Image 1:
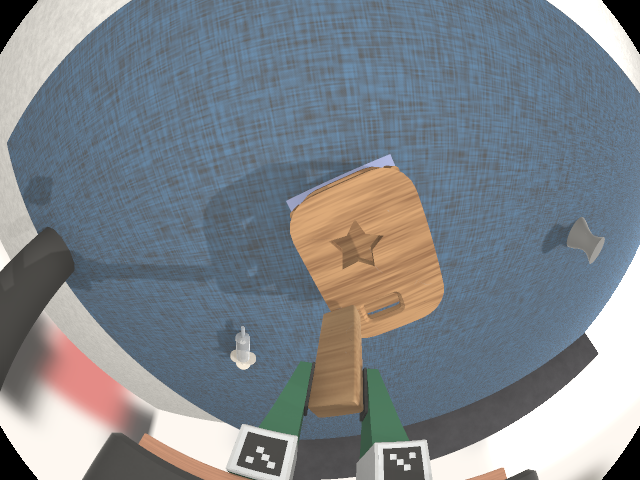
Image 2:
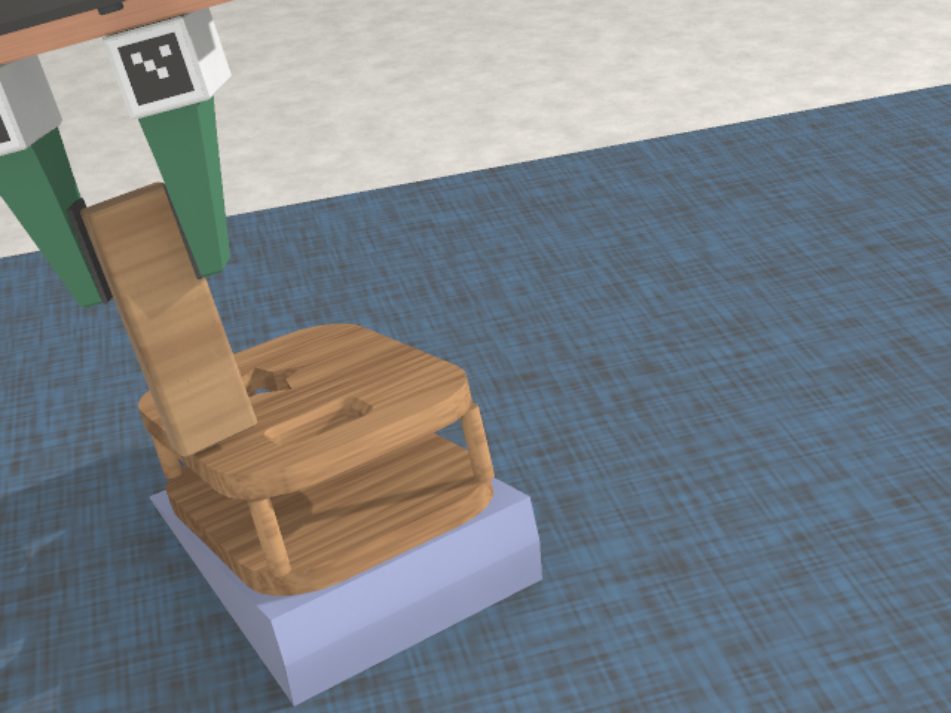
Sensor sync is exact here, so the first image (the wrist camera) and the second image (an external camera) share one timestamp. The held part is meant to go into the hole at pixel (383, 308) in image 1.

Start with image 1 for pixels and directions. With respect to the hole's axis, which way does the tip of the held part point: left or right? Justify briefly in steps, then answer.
Tip at (341, 315)
50 mm back along its center line: (336, 390)
If it were straight, that would be at (343, 388)
The difference has a component of 6.4 px left
At about 2.49 px/mm, that's 6.4 / 2.49 = 2.6 mm
Its tail end leans asin(2.6 / 50) = 3° that way, so its tip points right
Final answer: right
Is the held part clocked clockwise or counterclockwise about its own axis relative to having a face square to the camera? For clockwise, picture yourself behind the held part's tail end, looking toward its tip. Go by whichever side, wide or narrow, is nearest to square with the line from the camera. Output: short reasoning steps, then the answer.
Across its tip, its midline runs from (327, 320) to (356, 311)
Square to the camera, that would run from (325, 314) to (357, 316)
So it's rolled about 24° counterclockwise
Final answer: counterclockwise
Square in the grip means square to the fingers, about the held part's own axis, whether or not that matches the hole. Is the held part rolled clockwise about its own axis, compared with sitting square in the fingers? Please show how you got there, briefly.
Across its tip, its midline runs from (327, 320) to (356, 311)
Square in the fingers, that would run from (325, 313) to (357, 317)
So it's rolled about 30° counterclockwise
Final answer: no
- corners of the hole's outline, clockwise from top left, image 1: (362, 306), (397, 293), (402, 309), (369, 322)
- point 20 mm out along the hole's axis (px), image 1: (389, 330)
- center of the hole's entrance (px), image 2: (318, 420)
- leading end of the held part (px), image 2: (215, 436)
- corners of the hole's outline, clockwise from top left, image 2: (268, 430), (346, 398), (368, 410), (288, 444)
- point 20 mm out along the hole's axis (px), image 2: (296, 343)
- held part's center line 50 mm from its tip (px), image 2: (141, 239)
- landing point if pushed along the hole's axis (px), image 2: (219, 448)
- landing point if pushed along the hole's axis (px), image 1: (341, 312)
